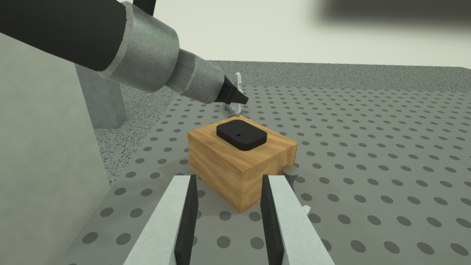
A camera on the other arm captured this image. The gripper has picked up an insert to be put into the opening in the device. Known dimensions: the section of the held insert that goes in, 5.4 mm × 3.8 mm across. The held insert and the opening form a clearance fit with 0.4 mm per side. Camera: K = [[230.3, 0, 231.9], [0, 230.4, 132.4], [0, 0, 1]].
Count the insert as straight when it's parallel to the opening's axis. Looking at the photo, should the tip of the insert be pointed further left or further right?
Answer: It should be pointed further left.
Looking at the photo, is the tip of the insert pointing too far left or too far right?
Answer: It's pointing too far right.
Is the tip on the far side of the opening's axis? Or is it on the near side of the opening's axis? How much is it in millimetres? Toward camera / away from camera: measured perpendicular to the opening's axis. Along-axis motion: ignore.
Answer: Unclear from this view: somewhere between 8.0 mm to the near side and 4.0 mm to the far side. I'd look again from closer, or from another side.
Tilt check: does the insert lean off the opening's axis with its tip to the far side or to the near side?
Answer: far side
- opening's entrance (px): (238, 134)
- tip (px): (238, 116)
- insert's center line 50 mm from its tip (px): (237, 76)
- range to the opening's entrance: 29.0 cm
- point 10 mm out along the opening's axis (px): (238, 127)
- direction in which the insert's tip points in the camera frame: [0.03, 0.80, 0.60]
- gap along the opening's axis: 27.3 mm
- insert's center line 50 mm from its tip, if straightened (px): (239, 73)
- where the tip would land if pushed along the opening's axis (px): (237, 136)
